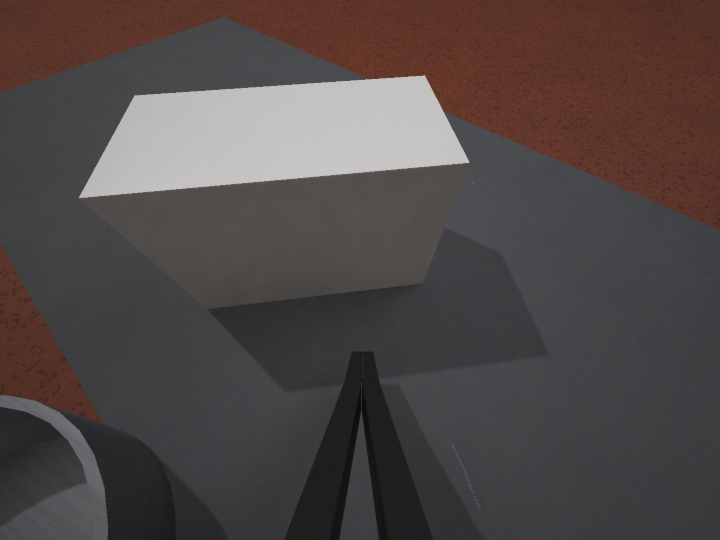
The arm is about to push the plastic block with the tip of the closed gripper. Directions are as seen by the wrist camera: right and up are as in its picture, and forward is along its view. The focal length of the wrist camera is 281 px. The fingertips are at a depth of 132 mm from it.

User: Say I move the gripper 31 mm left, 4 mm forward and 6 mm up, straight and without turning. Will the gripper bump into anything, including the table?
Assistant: No.

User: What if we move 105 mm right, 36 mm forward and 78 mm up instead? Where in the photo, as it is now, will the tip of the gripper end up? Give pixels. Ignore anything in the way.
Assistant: (537, 213)

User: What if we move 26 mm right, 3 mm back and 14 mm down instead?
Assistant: (419, 397)

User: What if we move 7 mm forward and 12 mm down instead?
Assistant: (362, 384)
